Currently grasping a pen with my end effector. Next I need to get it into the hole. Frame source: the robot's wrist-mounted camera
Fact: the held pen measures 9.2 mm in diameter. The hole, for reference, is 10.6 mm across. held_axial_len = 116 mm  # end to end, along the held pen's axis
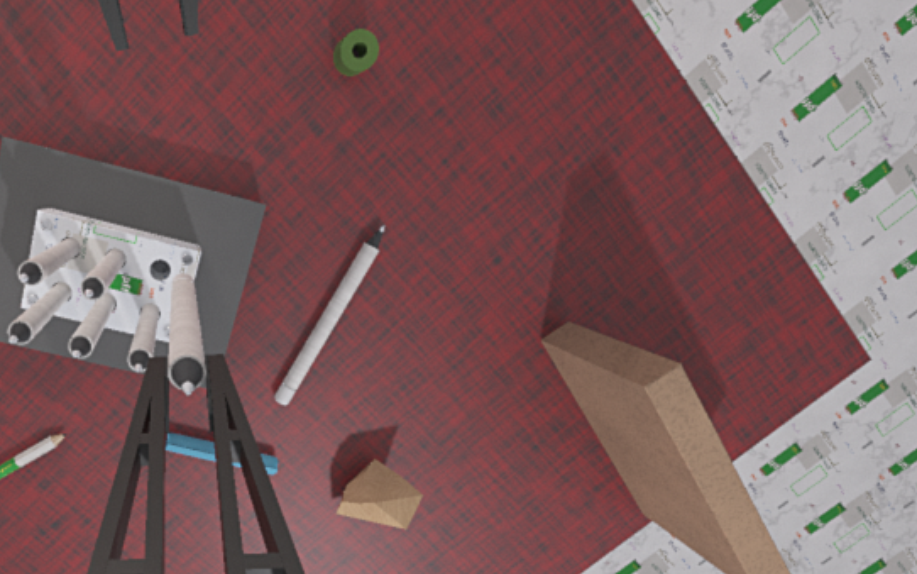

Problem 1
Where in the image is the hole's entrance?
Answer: [160, 270]
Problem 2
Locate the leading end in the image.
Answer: [182, 283]
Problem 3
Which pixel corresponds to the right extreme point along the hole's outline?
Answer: [170, 270]
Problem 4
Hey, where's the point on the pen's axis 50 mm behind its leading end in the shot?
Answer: [184, 315]
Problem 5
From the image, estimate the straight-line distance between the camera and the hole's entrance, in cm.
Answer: 29.7 cm
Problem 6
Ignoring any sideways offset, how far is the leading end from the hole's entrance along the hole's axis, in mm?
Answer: Unclear when looking along the axis: roughly 26 to 57 mm. A look from the side would settle it.
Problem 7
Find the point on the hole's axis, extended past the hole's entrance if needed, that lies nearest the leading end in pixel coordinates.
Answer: [156, 289]
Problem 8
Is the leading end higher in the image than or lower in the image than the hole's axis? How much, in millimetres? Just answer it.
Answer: higher, 2.4 mm
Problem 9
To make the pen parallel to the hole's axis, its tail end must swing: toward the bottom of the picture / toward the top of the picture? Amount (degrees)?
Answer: up, 2°
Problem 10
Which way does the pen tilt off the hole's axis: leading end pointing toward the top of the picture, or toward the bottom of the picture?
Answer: up
